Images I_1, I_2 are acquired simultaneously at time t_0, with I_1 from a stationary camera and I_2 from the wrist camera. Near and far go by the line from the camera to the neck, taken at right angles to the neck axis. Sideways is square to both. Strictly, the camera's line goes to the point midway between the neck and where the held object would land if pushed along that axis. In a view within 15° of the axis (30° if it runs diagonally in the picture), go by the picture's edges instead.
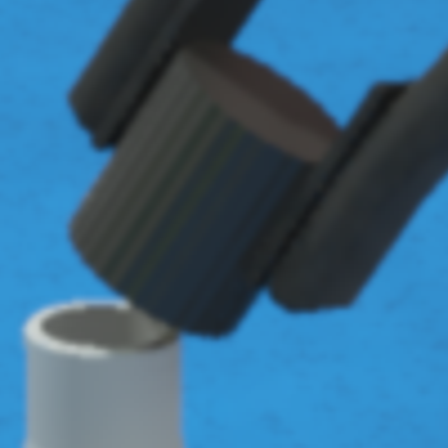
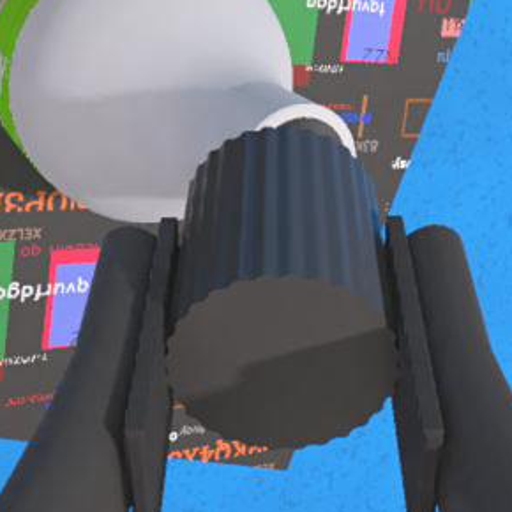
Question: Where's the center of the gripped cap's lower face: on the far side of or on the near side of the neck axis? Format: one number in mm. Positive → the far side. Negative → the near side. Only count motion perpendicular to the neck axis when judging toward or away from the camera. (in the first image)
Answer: -3.5

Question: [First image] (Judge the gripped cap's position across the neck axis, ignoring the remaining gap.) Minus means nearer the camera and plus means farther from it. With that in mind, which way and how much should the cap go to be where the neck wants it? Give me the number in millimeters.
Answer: +3.5 mm

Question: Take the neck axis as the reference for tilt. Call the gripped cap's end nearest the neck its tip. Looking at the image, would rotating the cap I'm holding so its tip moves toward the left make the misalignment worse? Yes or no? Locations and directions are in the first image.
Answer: Yes

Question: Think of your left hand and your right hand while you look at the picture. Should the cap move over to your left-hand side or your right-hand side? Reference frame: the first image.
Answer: It should move over to the left-hand side.

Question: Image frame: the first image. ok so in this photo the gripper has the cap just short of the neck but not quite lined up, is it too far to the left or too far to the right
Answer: too far to the right

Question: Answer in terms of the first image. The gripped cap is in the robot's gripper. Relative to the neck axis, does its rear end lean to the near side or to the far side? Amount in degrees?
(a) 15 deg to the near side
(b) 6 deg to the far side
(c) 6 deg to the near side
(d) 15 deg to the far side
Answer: c

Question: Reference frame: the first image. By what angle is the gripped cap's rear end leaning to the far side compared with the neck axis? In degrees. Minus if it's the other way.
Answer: -6
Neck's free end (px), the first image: (104, 326)
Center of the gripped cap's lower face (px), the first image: (152, 276)
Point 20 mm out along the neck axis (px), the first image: (102, 163)
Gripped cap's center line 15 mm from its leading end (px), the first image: (219, 175)
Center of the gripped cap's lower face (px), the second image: (281, 206)
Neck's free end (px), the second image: (298, 172)
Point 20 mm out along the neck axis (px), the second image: (385, 226)
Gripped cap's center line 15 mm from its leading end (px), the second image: (281, 291)
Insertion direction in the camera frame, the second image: [-0.47, -0.18, 0.87]
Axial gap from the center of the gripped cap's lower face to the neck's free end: 7.5 mm
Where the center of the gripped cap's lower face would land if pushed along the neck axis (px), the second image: (253, 186)
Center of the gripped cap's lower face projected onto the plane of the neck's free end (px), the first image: (152, 337)

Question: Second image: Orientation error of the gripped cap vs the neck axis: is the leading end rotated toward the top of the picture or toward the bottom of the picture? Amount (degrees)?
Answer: 29 deg up

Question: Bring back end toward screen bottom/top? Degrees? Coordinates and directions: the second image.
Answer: Toward screen top, 29°
